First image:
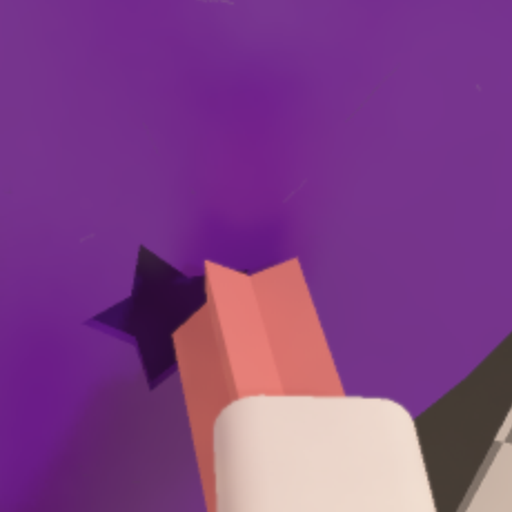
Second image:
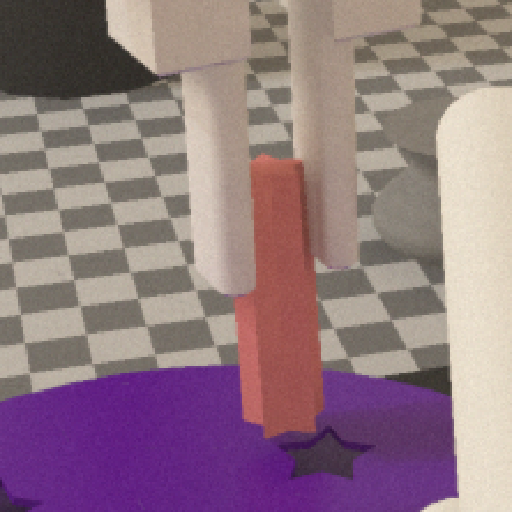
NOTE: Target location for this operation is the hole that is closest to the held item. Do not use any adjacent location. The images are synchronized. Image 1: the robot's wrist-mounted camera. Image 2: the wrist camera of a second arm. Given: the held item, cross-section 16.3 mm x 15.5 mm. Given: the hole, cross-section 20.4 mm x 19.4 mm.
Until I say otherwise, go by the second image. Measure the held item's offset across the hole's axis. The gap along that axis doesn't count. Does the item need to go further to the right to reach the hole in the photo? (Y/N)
Y

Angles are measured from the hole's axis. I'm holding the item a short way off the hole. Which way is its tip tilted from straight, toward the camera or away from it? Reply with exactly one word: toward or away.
toward

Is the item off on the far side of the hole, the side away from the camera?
Yes

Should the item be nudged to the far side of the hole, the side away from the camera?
No

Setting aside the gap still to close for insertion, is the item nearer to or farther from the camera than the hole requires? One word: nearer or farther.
farther

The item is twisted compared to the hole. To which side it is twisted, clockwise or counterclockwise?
Counterclockwise
